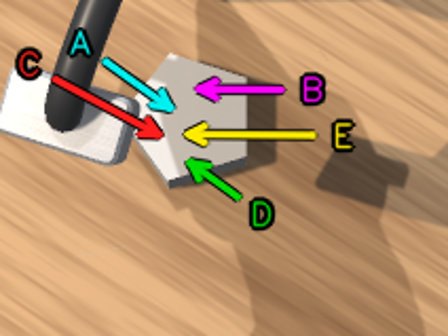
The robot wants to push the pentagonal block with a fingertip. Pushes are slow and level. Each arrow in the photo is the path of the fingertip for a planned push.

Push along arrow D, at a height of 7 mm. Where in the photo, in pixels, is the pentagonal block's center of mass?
(190, 121)

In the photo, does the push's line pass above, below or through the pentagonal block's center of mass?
Below it

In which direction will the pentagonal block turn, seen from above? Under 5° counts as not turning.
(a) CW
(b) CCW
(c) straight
a
